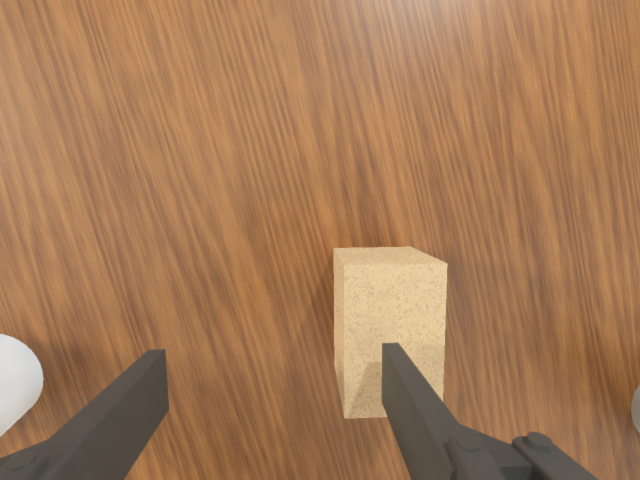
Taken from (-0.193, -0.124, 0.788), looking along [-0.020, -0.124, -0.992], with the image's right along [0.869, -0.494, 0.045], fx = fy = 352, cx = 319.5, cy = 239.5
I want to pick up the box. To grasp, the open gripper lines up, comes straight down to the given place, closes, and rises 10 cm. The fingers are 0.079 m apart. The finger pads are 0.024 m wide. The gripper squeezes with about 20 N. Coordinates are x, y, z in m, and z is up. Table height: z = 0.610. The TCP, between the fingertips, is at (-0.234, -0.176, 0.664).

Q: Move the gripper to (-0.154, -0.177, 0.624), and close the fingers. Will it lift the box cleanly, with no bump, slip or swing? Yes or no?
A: No

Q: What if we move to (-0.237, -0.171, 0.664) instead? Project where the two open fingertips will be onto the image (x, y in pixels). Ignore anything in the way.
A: (155, 372) and (371, 366)

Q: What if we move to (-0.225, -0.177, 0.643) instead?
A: (208, 346) and (392, 341)

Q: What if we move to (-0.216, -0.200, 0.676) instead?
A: (239, 430) and (467, 421)

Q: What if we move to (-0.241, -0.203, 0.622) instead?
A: (218, 388) and (377, 383)

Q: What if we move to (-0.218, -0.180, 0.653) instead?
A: (219, 355) and (415, 349)
